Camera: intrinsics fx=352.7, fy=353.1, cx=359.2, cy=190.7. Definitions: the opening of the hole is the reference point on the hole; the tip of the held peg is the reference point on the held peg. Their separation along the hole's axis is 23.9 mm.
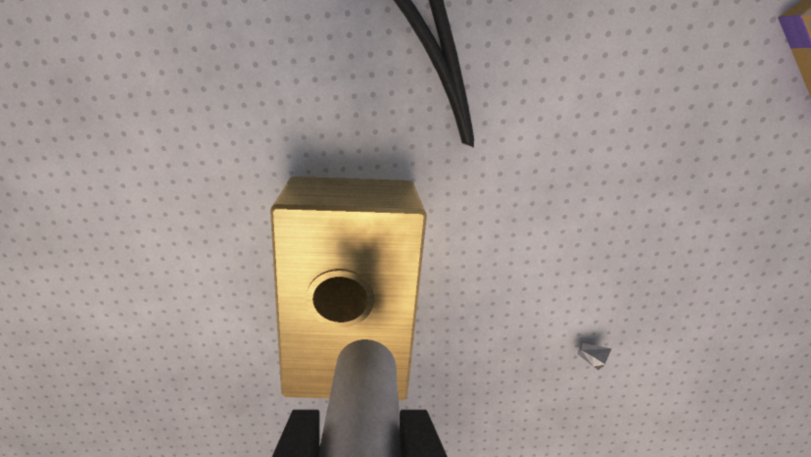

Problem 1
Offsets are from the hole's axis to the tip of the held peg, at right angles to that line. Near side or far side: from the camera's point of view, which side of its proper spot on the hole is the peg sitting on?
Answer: Far side
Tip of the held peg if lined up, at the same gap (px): [336, 335]
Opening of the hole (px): [340, 300]

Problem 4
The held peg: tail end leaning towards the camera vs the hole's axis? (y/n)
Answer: Yes

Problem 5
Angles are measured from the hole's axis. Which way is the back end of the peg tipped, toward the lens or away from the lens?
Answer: Toward the lens

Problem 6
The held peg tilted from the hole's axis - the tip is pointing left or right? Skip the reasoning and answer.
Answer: Right

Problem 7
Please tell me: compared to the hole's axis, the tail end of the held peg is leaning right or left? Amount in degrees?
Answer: Left, 3.4°
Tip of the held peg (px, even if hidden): [366, 364]
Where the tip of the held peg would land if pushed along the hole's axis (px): [365, 325]
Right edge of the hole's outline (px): [367, 301]
